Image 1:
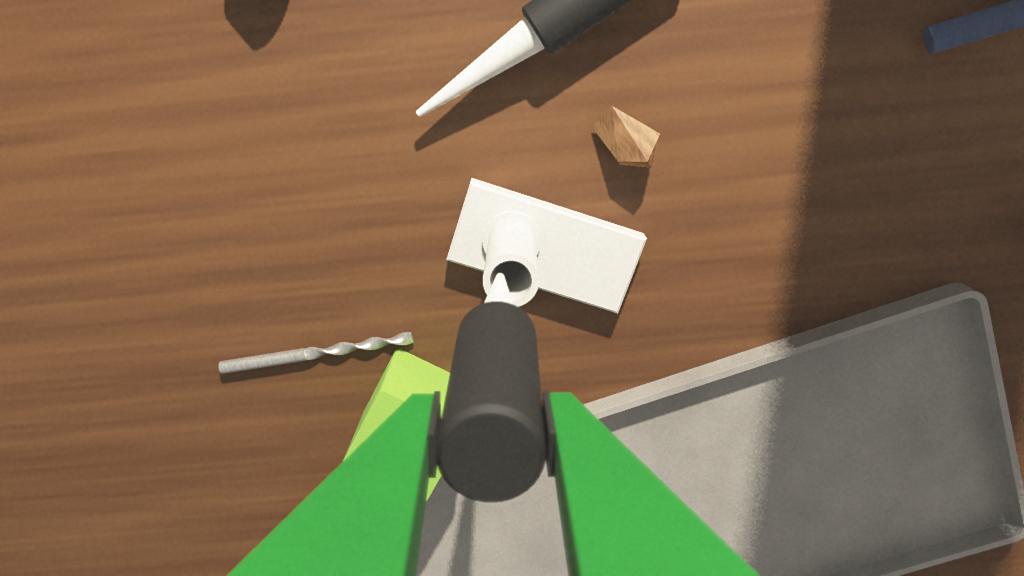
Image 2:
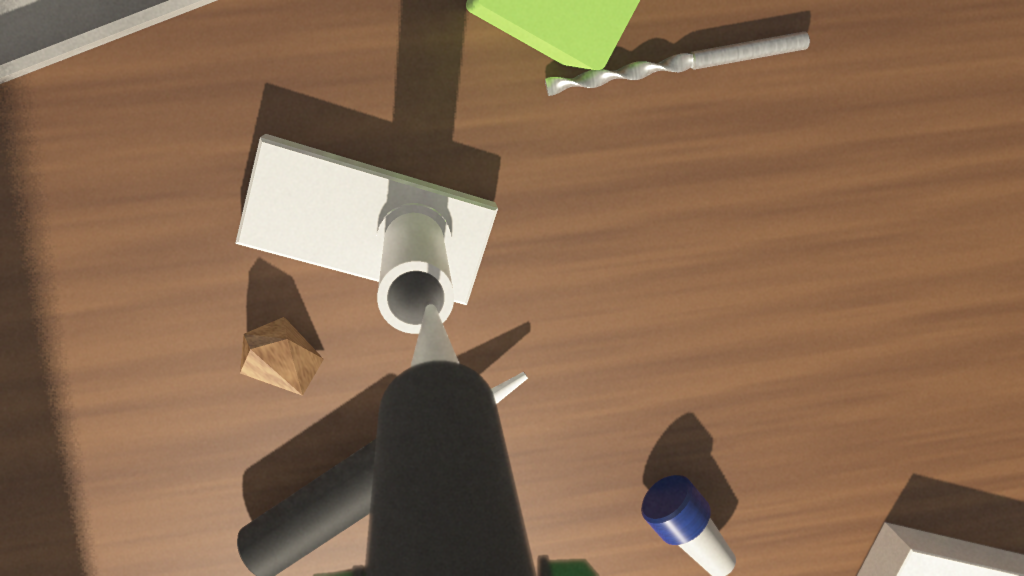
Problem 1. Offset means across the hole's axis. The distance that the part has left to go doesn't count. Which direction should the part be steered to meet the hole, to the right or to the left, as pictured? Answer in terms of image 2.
It should be steered to the left.

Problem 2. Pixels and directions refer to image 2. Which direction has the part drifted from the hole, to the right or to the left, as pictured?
It has drifted to the right.

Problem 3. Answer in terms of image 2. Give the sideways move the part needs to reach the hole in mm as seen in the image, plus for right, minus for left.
-2.9 mm

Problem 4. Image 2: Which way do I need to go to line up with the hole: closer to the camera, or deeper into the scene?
Closer to the camera.

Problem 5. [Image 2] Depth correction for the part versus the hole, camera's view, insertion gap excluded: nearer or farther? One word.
nearer

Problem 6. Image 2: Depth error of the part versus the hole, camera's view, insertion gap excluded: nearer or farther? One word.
farther
